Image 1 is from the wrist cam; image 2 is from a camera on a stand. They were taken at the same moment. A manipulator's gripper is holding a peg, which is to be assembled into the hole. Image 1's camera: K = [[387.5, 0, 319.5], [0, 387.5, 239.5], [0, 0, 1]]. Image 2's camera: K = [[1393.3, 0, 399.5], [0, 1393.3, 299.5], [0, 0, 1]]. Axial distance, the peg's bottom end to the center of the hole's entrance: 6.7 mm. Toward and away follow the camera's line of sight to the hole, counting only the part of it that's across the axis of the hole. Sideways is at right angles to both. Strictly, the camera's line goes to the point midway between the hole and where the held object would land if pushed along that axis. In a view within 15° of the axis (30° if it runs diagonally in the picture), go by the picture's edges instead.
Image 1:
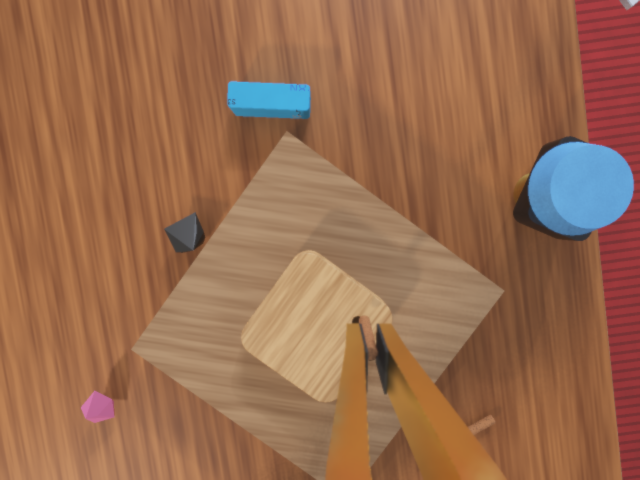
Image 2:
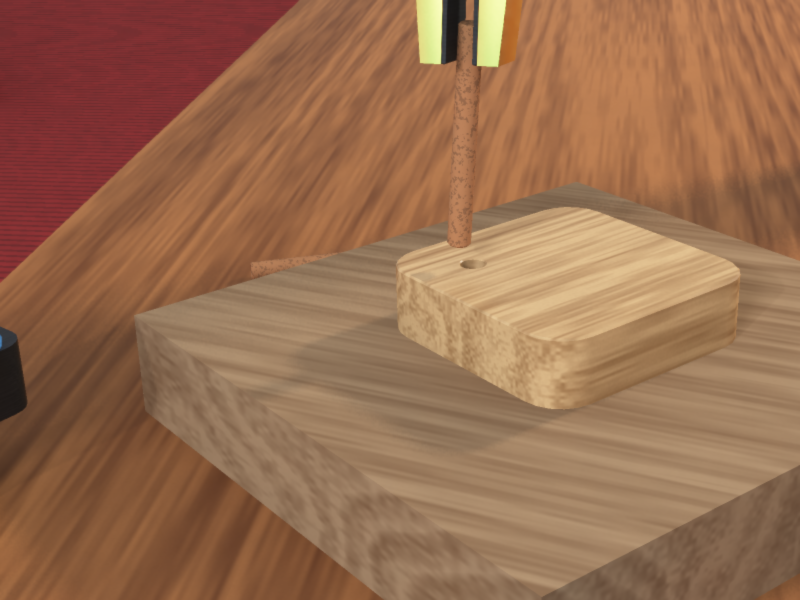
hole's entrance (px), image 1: [357, 321]
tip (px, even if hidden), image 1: [364, 320]
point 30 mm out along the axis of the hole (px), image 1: [363, 336]
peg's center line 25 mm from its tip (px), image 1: [366, 331]
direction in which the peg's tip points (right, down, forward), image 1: [0.07, -0.03, 1.00]
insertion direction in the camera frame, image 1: [0.00, -0.05, 1.00]
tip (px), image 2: [458, 243]
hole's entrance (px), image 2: [472, 263]
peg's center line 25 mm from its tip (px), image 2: [463, 159]
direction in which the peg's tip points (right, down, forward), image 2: [-0.03, 0.89, 0.45]
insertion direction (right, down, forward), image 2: [0.03, 0.91, 0.41]
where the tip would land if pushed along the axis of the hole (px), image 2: [459, 266]
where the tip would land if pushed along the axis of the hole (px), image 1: [363, 317]

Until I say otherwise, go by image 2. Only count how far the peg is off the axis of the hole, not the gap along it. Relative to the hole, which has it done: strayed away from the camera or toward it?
toward

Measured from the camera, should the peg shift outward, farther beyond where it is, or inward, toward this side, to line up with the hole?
Outward

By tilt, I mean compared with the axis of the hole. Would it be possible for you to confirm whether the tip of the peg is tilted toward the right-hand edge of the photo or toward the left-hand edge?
It is tilted toward the left-hand edge.

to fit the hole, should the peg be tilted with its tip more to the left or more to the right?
right

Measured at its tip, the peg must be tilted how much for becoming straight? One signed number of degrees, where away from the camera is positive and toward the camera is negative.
-3°

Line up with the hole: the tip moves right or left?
right

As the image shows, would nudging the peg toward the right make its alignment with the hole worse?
No

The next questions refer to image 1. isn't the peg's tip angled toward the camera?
no

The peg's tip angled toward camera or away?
away
